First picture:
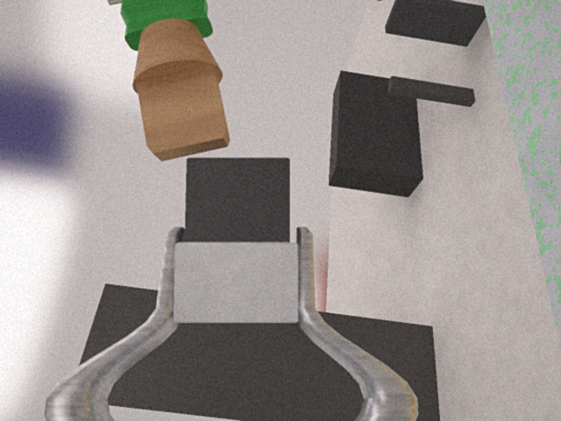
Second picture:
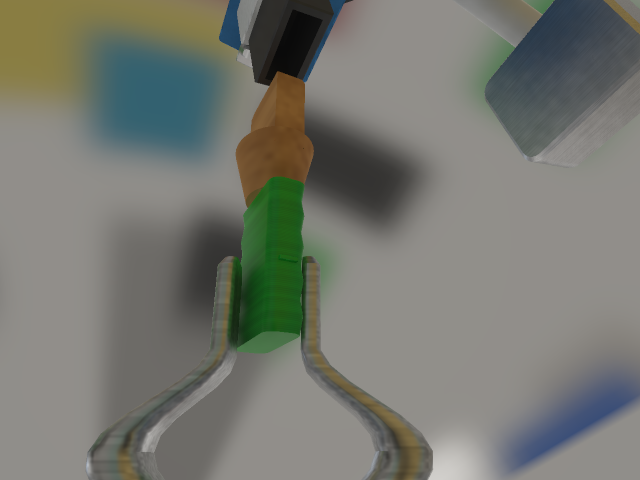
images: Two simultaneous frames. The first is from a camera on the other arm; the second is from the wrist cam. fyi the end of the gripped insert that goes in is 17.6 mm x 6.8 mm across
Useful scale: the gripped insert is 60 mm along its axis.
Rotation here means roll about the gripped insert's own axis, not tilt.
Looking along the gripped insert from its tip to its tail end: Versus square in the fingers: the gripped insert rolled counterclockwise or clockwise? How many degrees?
Counterclockwise, 26 degrees

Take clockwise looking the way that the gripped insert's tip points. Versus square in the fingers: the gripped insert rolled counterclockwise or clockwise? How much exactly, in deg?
Clockwise, 26 degrees

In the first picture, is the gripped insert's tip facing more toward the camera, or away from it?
Toward

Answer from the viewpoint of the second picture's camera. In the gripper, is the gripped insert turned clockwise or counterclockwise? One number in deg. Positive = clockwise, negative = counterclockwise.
26

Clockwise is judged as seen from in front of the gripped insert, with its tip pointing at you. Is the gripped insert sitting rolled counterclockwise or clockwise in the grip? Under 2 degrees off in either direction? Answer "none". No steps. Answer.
Counterclockwise
